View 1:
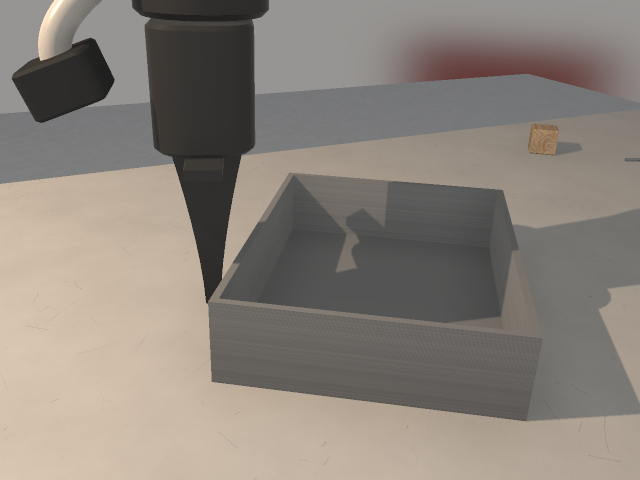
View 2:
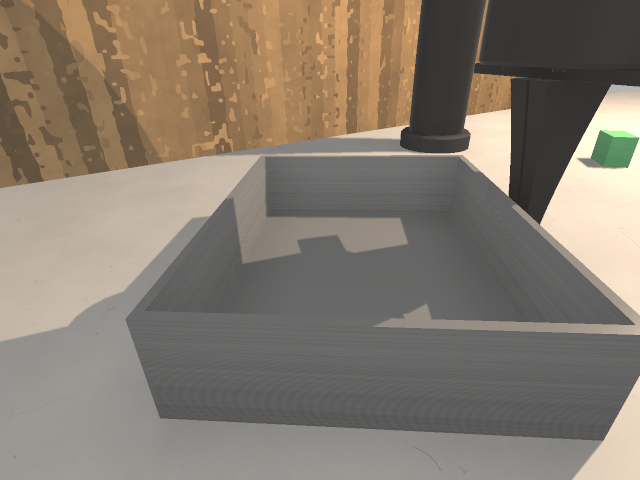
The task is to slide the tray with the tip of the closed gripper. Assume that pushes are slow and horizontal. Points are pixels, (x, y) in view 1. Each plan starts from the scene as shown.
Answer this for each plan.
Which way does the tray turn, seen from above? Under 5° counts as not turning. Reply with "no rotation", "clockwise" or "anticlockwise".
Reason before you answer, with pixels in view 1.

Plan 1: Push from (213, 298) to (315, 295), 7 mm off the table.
Center of mass: (380, 282)
The line of the push goes through the center of mass.
That leaves almost no lever to turn it.
Answer: no rotation

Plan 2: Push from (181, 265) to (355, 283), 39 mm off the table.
Center of mass: (380, 282)
Looking along the push, its line passes 51 mm right of the center of mass.
Pushing on the right turns it counterclockwise.
Answer: anticlockwise

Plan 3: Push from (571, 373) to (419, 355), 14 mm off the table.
Center of mass: (380, 282)
Looking along the push, its line passes 73 mm left of the center of mass.
Pushing on the left turns it clockwise.
Answer: clockwise

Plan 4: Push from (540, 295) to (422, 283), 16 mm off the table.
Center of mass: (380, 282)
The line of the push goes through the center of mass.
That leaves almost no lever to turn it.
Answer: no rotation

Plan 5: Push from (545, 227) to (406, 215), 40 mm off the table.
Center of mass: (380, 282)
Looking along the push, its line passes 47 mm right of the center of mass.
Pushing on the right turns it counterclockwise.
Answer: anticlockwise

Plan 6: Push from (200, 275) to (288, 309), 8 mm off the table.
Center of mass: (380, 282)
Looking along the push, its line passes 50 mm right of the center of mass.
Pushing on the right turns it counterclockwise.
Answer: anticlockwise
